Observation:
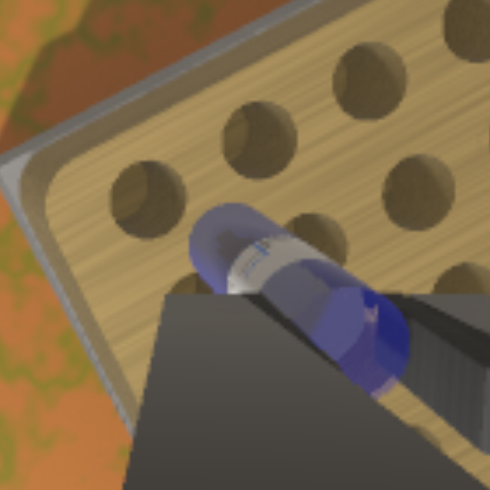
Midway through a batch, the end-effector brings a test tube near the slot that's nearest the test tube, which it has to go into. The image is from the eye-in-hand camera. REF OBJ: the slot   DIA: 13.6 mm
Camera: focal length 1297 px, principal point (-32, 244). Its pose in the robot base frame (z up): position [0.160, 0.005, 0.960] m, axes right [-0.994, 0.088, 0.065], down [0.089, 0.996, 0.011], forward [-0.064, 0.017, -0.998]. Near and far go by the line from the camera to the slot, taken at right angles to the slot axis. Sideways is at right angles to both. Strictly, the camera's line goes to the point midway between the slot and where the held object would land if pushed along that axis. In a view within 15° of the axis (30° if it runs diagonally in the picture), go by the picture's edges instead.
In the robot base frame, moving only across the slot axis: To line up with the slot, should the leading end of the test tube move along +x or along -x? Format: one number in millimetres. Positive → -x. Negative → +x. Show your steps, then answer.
Move toward the bottom of the picture ≈ -1.4 mm, along [0.46, 0.88, -0.10]
Move to the far side ≈ 1.2 mm, along [-0.89, 0.45, -0.12]
x: -1.4 × 0.46 + 1.2 × -0.89 = -1.7 mm
Final answer: 1.7
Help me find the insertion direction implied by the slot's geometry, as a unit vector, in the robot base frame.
[0.06, -0.14, -0.99]
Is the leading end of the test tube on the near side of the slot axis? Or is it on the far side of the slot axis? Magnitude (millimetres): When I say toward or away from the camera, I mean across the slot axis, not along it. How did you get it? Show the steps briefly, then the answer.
Tip at (229, 244), slot at (148, 199)
Gap along the axis ≈ 46.7 mm
Pushed straight in, it lands at (138, 204)
Its miss has a component of 6.9 px to the near side
Scale that way ≈ 5.65 px/mm
Offset = 6.9 / 5.65 = 1.2 mm
Final answer: near side, 1.2 mm
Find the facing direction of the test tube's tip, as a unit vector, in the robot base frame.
[-0.08, -0.16, -0.98]
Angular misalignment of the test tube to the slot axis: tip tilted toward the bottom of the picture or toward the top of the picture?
up
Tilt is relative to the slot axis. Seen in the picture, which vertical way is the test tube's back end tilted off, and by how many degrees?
Down, 5°
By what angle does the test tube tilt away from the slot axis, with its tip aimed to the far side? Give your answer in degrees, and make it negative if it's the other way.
6
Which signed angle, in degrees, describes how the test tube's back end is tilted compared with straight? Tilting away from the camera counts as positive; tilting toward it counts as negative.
-6°
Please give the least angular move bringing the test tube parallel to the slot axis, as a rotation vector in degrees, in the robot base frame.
[1, -8, 1]
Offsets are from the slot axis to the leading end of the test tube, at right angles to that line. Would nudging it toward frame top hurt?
No
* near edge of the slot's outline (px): (112, 184)
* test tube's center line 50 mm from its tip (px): (331, 333)
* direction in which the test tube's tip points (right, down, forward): [0.00, -0.17, 0.98]
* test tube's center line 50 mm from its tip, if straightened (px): (400, 317)
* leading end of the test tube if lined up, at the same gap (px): (241, 238)
